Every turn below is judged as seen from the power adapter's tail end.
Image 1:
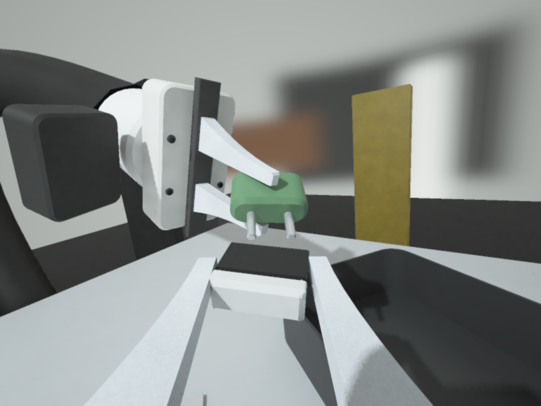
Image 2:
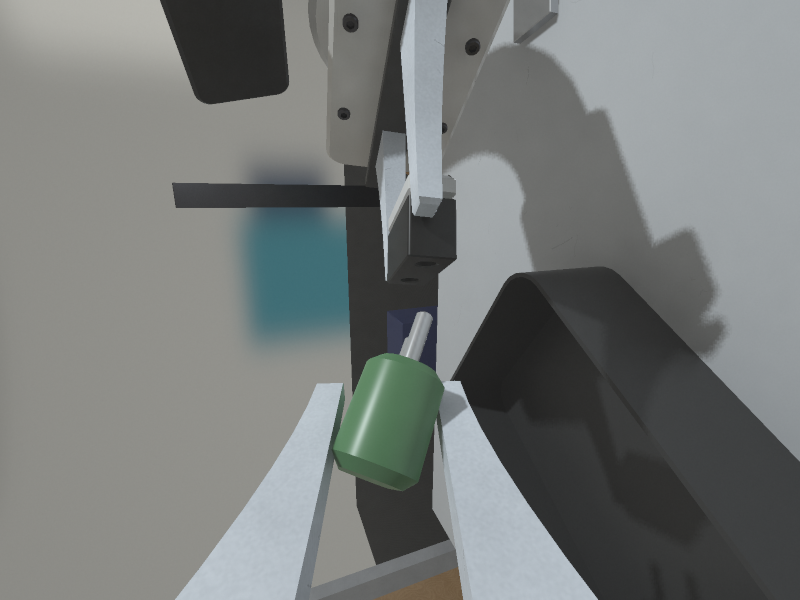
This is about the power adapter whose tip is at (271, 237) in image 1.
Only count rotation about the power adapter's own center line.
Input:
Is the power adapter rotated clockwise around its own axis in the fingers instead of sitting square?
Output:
yes
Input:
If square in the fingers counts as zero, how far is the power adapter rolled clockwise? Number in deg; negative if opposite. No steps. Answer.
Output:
9
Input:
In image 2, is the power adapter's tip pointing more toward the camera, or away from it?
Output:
away
